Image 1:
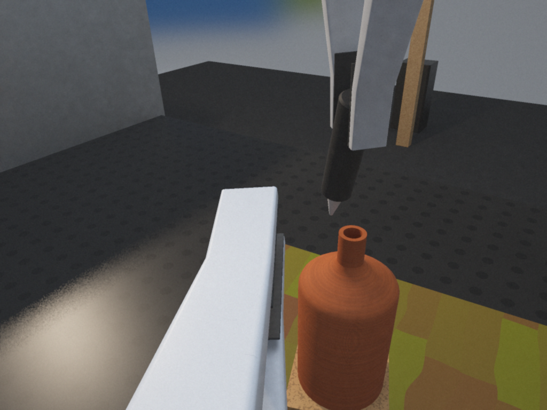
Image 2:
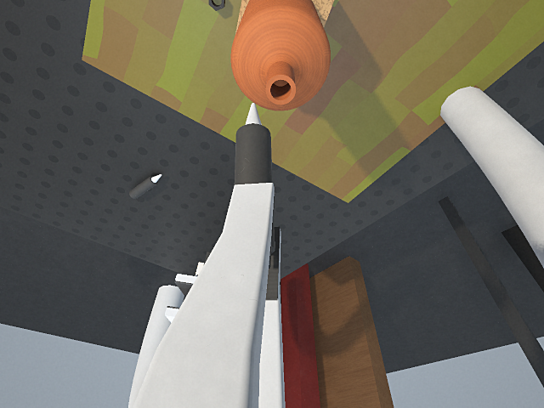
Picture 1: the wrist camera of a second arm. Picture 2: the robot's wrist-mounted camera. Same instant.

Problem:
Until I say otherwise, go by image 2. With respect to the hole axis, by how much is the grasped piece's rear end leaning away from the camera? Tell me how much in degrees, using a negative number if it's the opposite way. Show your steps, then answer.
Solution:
If it were straight, the grasped piece would be seen about 26° from end-on
It's seen about 44° from end-on
Its rear end leans 44 - 26 = 18° further from the camera, so its leading end points nearer to the camera
Answer: 18

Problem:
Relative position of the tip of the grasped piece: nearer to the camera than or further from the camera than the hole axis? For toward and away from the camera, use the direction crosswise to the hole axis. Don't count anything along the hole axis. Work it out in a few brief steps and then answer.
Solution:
Image 2: leading end at [253, 104], hole at [280, 90]
Image 1: leading end at [331, 213], hole at [352, 233]
Let g be the gap along the axis, d the offset away from image 2's camera, and s the offset to the right in image 2
s ≈ -13.9 mm
In image 2 it looks 6.4 mm out along the axis: 0.39 g + 0.91 d + 0.1 s = 6.4
In image 1 it looks 9.6 mm out along the axis: 0.83 g - 0.55 d + 0.11 s = 9.6
Solving: g = 14.9 mm, d = 2.2 mm
Answer: further

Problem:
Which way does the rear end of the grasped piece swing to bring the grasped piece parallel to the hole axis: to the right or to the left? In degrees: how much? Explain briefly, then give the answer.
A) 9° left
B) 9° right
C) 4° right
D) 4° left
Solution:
Leading end at [253, 104]
30 mm back along its center line: [253, 152]
If it were straight, that would be at [248, 136]
The difference has a component of 4.8 px to the right
At about 2.22 px/mm, that's 4.8 / 2.22 = 2.2 mm
Its rear end leans asin(2.2 / 30) = 4° that way, so its leading end points to the left
Answer: D
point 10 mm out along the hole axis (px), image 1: [354, 218]
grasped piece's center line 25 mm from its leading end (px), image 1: [338, 183]
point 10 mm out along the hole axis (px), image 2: [280, 98]
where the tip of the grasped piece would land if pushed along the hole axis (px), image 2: [255, 92]
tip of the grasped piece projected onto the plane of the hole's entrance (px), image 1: [329, 235]

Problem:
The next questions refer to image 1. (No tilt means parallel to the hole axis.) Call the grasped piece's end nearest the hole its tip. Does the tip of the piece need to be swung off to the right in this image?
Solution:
Yes.
